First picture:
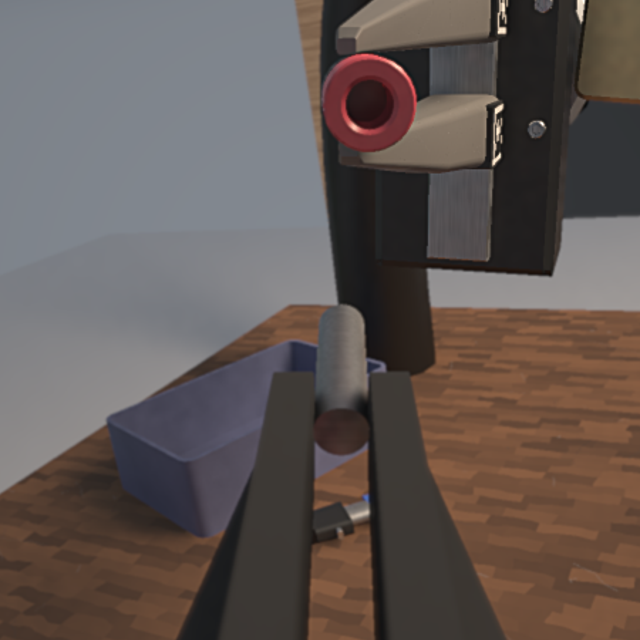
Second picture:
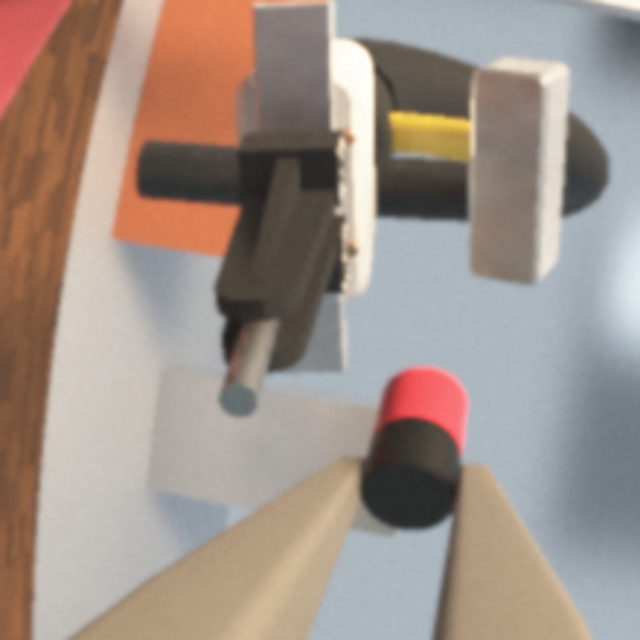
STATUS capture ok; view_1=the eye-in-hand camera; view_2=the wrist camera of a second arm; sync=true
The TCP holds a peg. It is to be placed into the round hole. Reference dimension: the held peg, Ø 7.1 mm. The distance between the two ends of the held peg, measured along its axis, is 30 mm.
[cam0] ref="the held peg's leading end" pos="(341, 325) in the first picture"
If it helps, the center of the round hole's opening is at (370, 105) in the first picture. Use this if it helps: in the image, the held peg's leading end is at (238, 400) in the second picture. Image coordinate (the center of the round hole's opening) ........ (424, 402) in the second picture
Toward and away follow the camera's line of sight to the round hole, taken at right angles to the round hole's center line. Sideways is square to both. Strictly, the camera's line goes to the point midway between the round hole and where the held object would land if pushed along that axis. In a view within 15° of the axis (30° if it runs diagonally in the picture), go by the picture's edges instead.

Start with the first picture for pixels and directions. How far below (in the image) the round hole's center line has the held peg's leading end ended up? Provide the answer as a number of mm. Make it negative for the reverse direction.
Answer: 33
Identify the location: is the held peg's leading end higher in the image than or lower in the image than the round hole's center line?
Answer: Lower
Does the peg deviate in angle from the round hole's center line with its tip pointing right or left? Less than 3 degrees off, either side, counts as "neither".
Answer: neither
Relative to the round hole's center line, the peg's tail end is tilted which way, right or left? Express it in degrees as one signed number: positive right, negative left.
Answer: -2
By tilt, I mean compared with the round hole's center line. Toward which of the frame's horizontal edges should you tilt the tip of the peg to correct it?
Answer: Toward the bottom edge
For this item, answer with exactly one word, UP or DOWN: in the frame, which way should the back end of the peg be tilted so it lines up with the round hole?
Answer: UP
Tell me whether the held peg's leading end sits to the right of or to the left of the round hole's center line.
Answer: Left
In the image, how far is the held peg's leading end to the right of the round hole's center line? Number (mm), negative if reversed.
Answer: -4
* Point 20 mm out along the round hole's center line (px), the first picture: (381, 118)
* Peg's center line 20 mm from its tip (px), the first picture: (341, 390)
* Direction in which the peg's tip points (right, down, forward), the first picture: [0.00, -0.43, 0.90]
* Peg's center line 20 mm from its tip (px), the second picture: (254, 345)
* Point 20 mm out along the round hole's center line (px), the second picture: (435, 339)
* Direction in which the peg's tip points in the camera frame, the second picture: [0.09, 0.48, -0.87]
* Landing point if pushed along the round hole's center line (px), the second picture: (232, 413)
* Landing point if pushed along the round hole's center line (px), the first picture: (340, 317)
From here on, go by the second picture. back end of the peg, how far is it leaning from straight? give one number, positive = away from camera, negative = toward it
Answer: +4°
